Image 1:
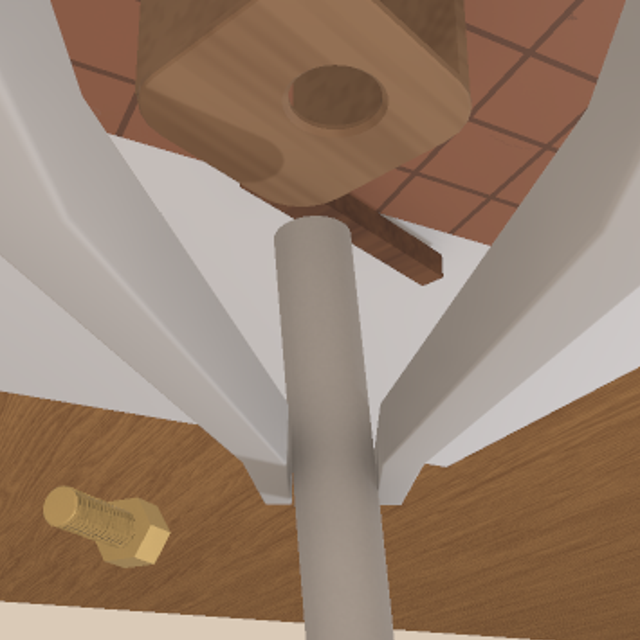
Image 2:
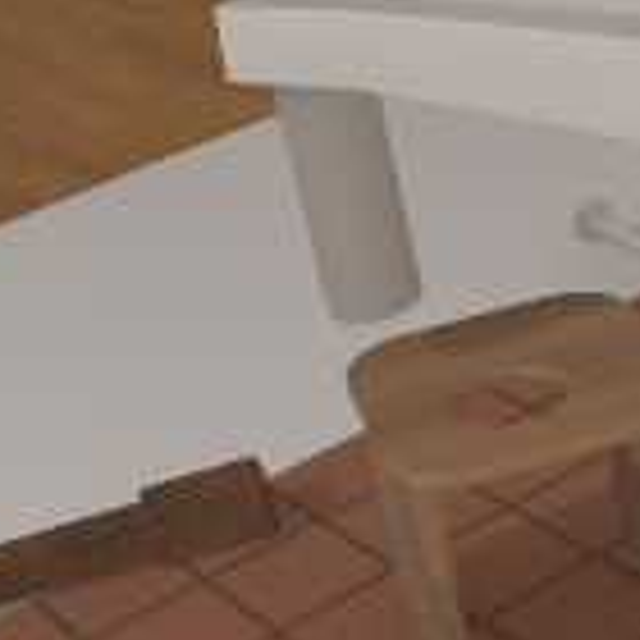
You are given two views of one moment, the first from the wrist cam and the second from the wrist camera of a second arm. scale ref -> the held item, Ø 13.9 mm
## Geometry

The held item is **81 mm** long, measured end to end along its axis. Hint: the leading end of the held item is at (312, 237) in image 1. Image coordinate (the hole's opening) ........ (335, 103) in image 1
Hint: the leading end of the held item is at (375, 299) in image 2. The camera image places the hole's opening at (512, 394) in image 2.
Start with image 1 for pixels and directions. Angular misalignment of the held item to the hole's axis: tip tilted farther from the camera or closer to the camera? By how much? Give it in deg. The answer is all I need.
0 degrees
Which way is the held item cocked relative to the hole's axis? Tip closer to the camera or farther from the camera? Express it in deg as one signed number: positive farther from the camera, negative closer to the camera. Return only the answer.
0
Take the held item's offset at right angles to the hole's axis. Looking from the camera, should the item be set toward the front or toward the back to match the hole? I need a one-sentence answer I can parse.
It should be set toward the front.
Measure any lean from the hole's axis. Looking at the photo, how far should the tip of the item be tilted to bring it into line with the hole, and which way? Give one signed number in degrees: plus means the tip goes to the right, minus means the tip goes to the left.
4°
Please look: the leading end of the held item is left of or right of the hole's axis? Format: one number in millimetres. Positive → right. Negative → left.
-4.2
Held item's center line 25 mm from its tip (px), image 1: (324, 363)
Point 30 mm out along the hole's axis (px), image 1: (338, 266)
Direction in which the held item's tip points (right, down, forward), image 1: [-0.10, -0.95, 0.30]
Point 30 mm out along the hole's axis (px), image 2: (479, 194)
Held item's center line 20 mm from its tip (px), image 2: (345, 173)
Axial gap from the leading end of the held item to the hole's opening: 11.1 mm
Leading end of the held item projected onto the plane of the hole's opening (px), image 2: (388, 368)
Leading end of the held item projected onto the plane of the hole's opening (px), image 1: (312, 185)
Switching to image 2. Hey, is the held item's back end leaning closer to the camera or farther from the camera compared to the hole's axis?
Closer
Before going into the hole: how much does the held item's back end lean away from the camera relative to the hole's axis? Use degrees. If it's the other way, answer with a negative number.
-4
